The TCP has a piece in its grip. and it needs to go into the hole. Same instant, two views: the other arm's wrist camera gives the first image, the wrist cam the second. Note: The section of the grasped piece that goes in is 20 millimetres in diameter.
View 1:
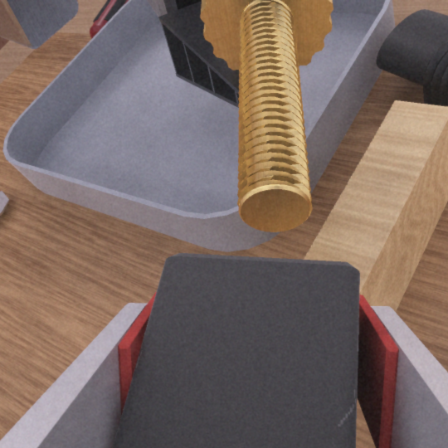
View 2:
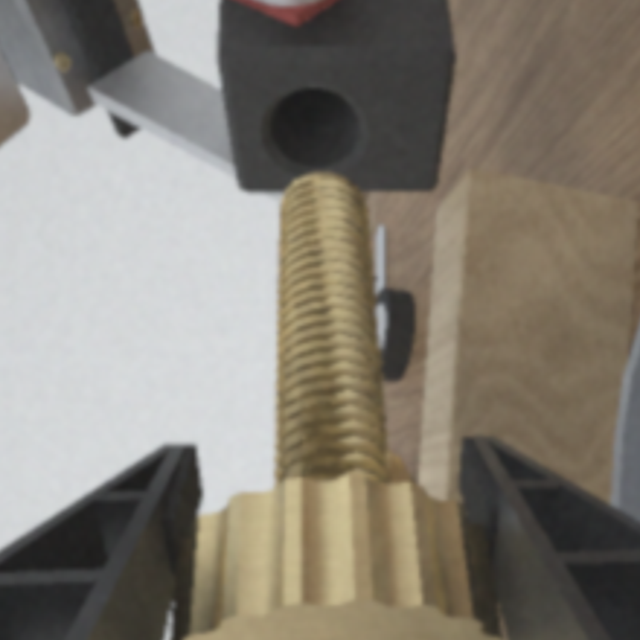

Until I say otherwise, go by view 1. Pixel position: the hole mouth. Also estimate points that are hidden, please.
[271, 300]
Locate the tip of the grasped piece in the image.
[275, 211]
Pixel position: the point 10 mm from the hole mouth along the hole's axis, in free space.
[276, 263]
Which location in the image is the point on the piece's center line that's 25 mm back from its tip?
[272, 144]
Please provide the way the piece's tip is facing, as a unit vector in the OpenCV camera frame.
[0.02, 0.83, -0.56]
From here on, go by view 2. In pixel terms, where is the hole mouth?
[315, 135]
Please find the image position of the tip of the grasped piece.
[323, 212]
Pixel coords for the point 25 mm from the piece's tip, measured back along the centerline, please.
[326, 290]
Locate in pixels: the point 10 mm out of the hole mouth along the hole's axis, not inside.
[316, 166]
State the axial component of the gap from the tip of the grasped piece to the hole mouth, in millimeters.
26 mm
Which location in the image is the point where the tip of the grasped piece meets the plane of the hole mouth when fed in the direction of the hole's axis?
[321, 126]
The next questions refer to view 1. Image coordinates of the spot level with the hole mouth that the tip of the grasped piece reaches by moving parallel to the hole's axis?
[261, 302]
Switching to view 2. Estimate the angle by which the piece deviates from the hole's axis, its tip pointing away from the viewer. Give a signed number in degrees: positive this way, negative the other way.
9
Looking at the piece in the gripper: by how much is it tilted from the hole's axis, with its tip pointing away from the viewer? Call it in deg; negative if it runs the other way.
9
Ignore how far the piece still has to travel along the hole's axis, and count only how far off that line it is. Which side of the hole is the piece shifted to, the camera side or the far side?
The camera side, 2 mm.
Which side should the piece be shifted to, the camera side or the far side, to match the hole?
The far side, 2 mm.
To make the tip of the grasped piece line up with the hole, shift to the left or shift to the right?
Left
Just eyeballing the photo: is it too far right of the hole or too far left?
It's too far right.
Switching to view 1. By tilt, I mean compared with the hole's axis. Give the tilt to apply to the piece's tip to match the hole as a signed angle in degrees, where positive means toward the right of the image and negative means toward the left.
-8°
